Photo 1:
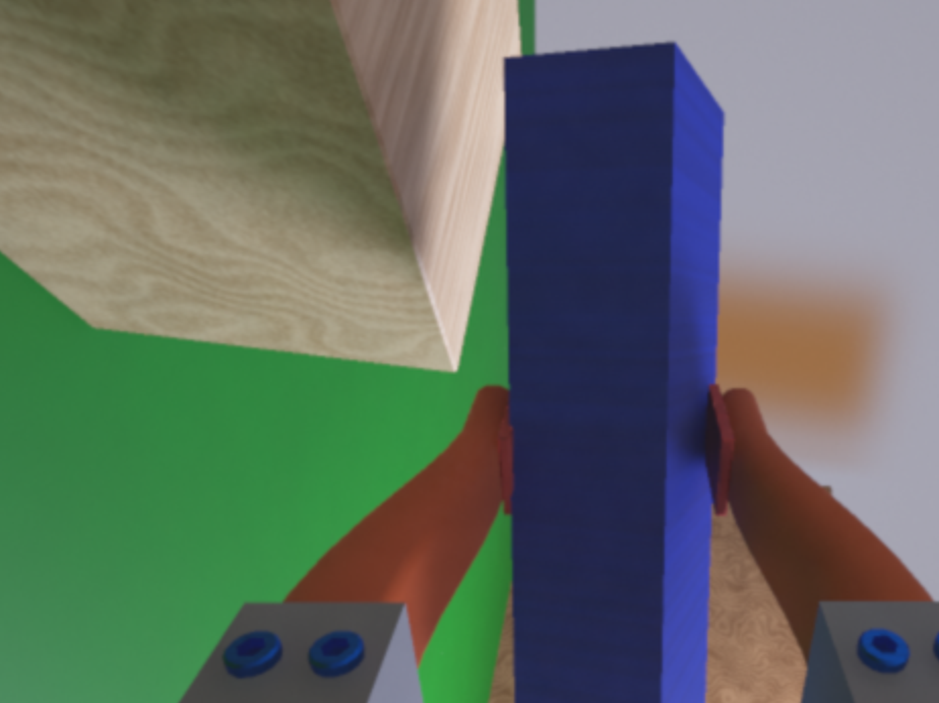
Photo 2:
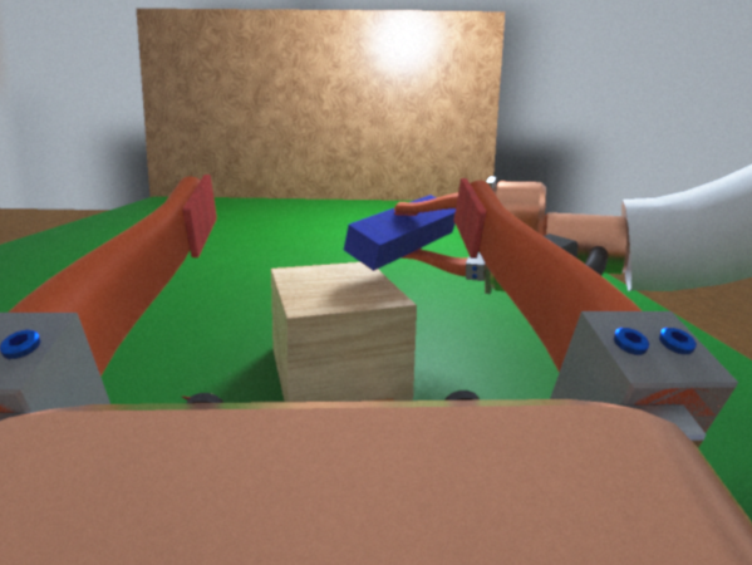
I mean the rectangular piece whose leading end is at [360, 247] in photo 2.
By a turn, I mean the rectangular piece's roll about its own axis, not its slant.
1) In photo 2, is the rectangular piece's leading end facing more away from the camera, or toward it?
Toward
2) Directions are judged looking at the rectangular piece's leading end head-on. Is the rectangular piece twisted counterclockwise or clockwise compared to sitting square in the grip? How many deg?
Clockwise, 19 degrees
